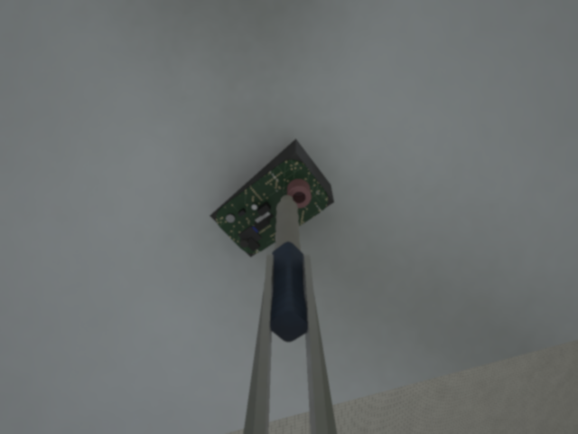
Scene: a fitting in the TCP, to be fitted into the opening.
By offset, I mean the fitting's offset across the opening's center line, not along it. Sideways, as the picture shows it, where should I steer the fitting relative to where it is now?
Further right
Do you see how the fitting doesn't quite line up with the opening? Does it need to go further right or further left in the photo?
It needs to go further right.
